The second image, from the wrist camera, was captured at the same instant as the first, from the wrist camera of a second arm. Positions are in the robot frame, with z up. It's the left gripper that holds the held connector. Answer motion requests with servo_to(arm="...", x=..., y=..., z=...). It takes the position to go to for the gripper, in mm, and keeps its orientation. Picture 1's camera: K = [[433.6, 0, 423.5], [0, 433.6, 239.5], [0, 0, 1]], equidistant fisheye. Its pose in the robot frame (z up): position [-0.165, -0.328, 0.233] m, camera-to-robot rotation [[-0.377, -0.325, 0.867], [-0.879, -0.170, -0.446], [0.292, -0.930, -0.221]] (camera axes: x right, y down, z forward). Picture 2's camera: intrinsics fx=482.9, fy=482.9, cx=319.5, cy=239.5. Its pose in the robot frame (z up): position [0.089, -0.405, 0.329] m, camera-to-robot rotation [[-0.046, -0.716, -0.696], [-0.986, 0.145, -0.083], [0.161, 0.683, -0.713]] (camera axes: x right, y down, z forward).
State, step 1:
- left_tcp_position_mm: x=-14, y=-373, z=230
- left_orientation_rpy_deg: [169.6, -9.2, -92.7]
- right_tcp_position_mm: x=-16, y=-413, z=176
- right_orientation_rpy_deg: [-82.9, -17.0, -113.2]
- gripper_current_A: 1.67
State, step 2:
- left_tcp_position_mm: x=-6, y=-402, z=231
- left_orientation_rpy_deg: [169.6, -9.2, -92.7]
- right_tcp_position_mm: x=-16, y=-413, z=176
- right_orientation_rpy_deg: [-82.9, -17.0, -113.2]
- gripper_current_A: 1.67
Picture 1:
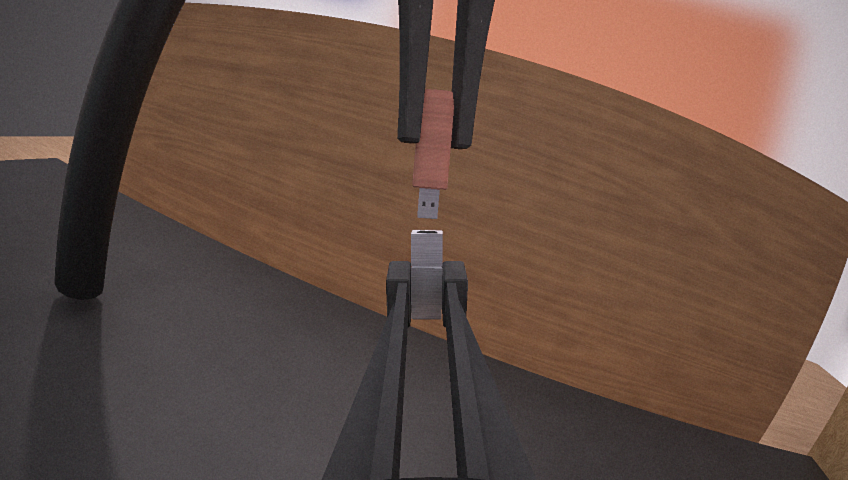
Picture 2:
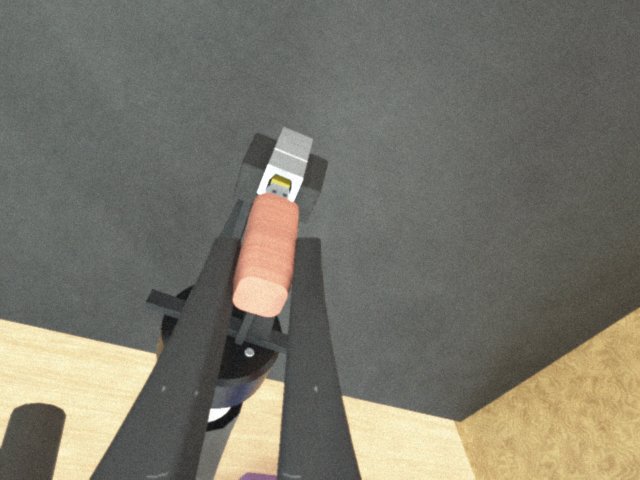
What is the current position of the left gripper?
x=-6, y=-402, z=231

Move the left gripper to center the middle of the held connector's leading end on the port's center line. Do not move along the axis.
servo_to(arm="left", x=-6, y=-402, z=231)

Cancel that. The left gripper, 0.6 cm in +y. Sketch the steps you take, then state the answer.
Now at x=-6, y=-402, z=231
Move by x=0, y=6, z=0
x: -6 + 0 = -6
y: -402 + 6 = -396
z: 231 + 0 = 231
So: servo_to(arm="left", x=-6, y=-396, z=231)
